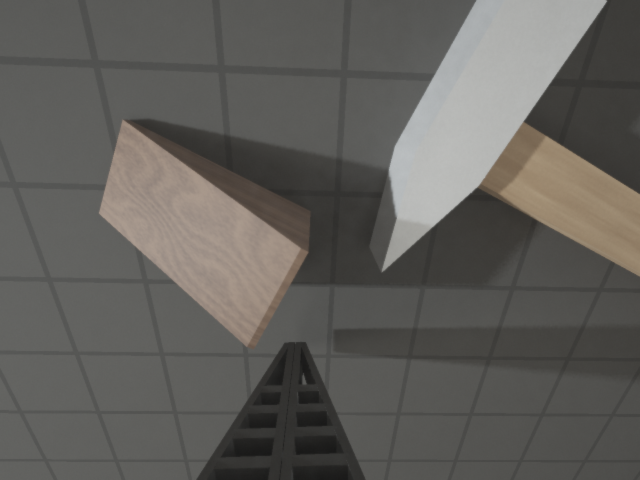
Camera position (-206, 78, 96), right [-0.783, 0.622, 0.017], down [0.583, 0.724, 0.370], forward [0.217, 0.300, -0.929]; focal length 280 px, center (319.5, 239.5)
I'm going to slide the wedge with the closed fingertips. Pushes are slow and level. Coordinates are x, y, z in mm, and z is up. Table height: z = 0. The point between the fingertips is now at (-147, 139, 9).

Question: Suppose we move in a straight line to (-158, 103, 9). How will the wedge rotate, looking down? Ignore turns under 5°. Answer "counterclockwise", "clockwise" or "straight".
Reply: straight

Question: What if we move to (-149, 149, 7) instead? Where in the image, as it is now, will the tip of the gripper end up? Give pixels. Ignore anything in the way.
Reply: (315, 362)

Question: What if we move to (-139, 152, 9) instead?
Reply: (300, 381)

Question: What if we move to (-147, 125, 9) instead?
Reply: (272, 331)

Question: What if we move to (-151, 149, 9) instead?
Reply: (317, 364)
